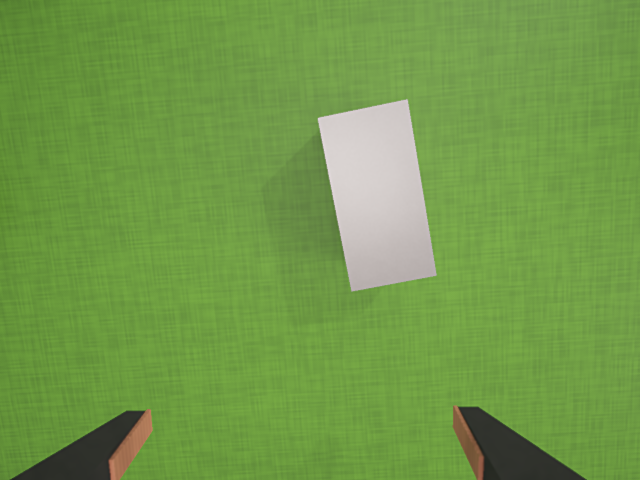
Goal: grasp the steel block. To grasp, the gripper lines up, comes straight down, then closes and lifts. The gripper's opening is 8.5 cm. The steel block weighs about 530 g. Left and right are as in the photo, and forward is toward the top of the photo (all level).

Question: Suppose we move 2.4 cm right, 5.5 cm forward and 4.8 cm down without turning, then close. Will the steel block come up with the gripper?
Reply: Yes
